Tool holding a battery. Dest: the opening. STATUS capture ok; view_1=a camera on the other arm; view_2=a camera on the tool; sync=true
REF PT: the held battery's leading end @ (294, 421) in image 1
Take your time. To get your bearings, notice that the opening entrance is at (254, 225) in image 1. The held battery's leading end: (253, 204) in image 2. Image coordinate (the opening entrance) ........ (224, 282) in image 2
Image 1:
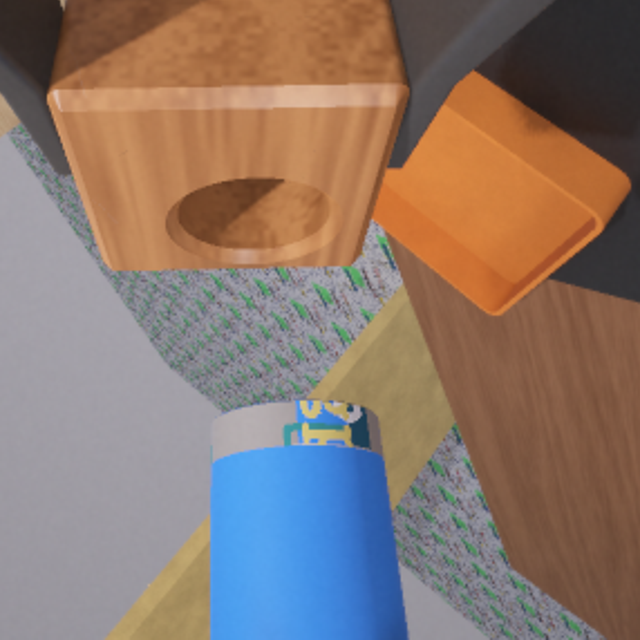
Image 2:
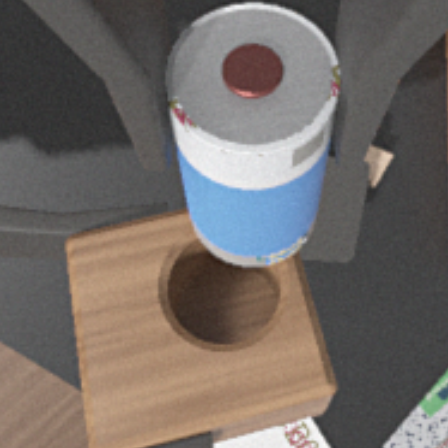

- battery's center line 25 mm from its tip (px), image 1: (307, 621)
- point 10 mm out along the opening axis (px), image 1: (256, 279)
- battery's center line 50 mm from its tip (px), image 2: (252, 72)
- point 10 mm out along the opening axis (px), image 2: (222, 269)
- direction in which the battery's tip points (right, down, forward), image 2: [-0.01, 0.53, 0.85]
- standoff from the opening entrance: 30 mm
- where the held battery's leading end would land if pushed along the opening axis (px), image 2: (253, 252)
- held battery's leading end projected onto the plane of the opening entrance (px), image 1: (282, 247)

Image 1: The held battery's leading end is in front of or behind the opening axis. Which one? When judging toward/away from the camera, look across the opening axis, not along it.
behind

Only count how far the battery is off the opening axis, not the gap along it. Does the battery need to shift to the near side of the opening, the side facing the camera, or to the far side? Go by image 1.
near

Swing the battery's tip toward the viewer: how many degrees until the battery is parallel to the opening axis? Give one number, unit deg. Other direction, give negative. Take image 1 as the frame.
0
